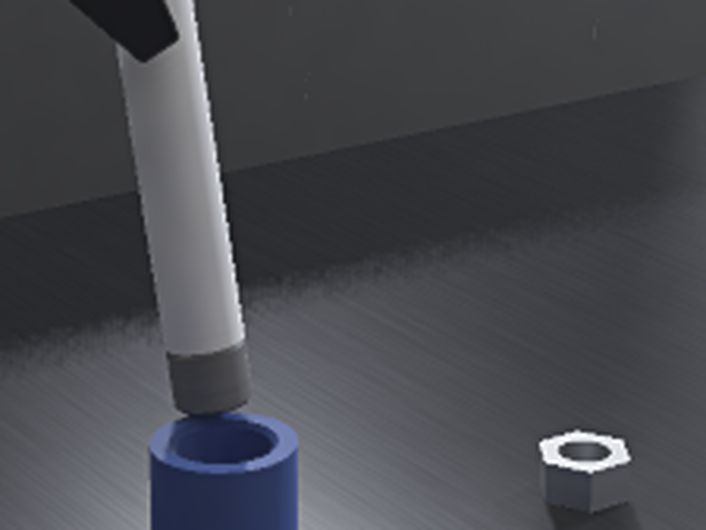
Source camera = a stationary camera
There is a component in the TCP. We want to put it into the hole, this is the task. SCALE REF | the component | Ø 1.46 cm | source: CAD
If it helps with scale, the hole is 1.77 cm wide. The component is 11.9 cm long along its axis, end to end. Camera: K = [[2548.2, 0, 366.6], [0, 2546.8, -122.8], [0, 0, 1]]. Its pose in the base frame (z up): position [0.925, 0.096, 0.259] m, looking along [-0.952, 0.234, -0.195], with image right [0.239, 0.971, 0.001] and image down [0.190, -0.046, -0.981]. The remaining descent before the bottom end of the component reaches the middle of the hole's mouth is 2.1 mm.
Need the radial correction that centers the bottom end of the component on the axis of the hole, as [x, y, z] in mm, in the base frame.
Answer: [11.8, -0.5, 0.0]

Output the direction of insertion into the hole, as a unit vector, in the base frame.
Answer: [0.00, 0.00, -1.00]

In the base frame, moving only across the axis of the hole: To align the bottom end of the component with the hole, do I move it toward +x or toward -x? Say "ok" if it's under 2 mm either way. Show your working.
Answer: Move to the right ≈ 1.6 mm, along [0.18, 0.98, 0.00]
Move further from the camera ≈ -11.7 mm, along [-0.98, 0.18, 0.00]
x: 1.6 × 0.18 + -11.7 × -0.98 = 11.8 mm
So: +x

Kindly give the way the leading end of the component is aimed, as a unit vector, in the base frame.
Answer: [0.11, 0.12, -0.99]

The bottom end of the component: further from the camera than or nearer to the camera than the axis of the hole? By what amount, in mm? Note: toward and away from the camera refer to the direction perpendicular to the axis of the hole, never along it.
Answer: 11.7 mm further

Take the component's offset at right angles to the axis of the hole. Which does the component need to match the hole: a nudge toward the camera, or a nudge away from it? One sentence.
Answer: It needs a nudge toward the camera.

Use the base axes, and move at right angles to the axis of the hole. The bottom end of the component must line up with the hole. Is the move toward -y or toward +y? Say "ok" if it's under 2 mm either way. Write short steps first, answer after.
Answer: Move to the right ≈ 1.6 mm, along [0.18, 0.98, 0.00]
Move further from the camera ≈ -11.7 mm, along [-0.98, 0.18, 0.00]
y: 1.6 × 0.98 + -11.7 × 0.18 = -0.5 mm
So: ok

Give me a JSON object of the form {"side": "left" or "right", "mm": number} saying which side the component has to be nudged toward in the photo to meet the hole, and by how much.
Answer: {"side": "right", "mm": 1.6}

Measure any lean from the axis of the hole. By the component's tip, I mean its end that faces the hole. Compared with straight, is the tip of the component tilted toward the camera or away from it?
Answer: The tip is tilted 5° toward the camera.

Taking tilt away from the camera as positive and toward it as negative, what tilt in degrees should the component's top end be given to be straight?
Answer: -5°

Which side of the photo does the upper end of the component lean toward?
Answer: The left.

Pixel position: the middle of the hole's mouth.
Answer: (223, 441)

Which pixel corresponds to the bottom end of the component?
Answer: (214, 404)

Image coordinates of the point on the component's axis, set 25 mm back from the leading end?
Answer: (193, 272)

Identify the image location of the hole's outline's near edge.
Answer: (224, 462)

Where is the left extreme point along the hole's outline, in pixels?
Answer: (174, 442)

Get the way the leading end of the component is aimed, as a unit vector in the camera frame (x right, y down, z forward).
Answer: [0.14, 0.98, 0.12]

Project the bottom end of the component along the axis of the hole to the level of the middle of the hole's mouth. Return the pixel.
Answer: (214, 415)

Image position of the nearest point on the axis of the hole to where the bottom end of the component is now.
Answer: (223, 430)
